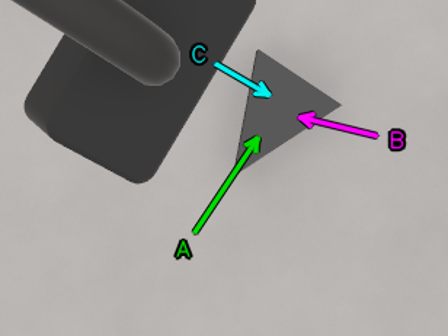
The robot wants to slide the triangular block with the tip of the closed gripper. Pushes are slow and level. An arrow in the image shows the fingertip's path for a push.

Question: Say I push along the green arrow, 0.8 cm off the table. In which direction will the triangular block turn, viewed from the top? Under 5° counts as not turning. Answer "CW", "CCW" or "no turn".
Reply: no turn

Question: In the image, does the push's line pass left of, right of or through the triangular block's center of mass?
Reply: Through it

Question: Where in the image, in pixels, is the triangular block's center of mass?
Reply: [276, 110]

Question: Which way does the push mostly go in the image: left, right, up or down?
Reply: up

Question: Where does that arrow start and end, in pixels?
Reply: From [195, 232] to [257, 138]
